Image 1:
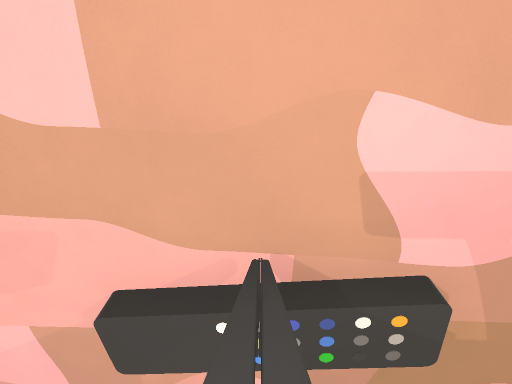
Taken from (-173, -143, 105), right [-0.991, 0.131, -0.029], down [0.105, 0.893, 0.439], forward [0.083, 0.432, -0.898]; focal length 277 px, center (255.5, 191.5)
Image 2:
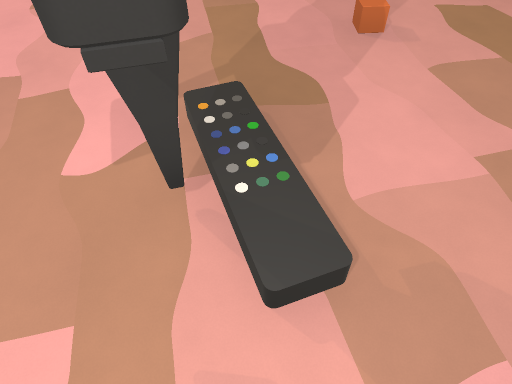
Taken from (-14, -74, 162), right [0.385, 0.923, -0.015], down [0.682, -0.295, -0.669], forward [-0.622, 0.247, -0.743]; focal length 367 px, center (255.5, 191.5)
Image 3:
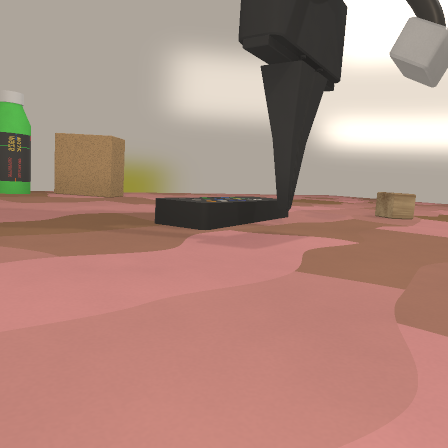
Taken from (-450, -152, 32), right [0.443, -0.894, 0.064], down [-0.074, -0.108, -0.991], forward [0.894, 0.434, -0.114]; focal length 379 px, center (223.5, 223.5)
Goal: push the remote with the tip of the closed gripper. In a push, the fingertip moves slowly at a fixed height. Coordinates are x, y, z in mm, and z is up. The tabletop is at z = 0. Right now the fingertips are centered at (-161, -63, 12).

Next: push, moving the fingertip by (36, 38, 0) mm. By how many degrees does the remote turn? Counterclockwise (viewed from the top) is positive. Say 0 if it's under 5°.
14

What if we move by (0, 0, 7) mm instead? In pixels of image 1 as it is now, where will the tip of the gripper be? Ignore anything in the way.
(260, 276)

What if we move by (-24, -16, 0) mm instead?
(315, 228)

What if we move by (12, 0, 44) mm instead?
(217, 371)

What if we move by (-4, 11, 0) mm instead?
(272, 283)
